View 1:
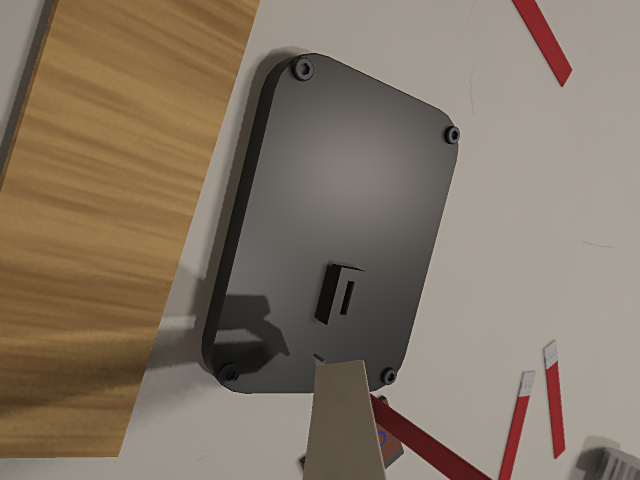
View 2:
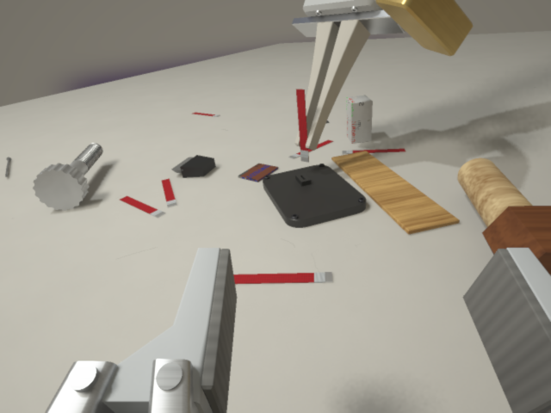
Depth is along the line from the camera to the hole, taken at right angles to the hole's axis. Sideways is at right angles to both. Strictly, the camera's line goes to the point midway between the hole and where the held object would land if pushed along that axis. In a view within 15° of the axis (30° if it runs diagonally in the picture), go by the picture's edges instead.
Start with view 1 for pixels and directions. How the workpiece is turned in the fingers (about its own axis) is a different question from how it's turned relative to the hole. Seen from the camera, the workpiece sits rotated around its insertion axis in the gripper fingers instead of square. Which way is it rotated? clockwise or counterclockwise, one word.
counterclockwise
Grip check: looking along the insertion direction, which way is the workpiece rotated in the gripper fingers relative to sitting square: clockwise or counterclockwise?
Counterclockwise
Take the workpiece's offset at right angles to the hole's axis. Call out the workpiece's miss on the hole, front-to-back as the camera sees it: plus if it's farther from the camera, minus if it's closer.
-2.3 mm
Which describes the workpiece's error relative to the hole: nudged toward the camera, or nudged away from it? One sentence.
It's nudged toward the camera.
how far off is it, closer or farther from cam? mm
closer, 2.3 mm
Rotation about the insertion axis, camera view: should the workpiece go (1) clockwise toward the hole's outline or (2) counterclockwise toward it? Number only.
1
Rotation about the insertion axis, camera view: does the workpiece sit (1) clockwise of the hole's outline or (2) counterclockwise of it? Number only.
2
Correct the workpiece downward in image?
No
